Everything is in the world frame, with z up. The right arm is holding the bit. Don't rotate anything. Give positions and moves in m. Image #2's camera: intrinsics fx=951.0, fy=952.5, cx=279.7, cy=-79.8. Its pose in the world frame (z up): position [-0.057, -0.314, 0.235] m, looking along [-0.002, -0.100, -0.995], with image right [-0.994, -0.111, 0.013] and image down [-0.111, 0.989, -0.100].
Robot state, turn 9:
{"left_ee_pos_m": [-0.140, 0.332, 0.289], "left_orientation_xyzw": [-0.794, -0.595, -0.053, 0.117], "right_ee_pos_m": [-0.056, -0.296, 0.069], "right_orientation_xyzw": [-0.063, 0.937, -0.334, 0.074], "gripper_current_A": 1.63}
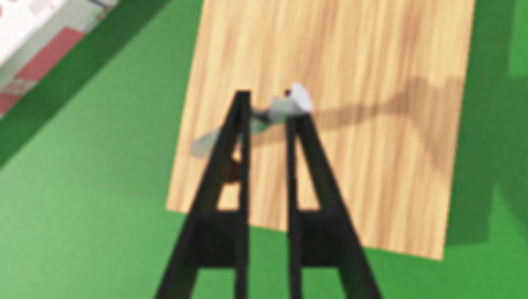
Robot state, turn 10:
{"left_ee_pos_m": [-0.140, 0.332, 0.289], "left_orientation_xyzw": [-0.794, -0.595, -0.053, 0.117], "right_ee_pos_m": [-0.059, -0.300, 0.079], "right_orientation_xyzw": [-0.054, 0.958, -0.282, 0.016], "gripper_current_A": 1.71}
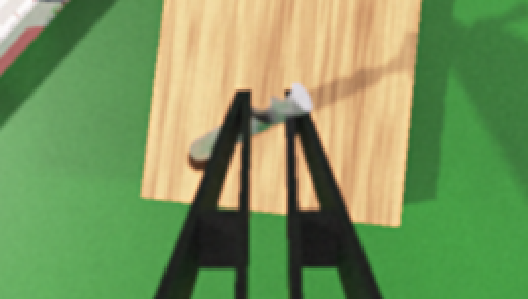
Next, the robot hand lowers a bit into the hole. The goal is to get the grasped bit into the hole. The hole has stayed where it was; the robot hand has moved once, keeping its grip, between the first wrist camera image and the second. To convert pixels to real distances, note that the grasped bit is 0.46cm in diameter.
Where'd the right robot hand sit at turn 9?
[-0.056, -0.296, 0.069]
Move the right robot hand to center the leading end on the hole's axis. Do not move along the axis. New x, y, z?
[-0.059, -0.296, 0.079]
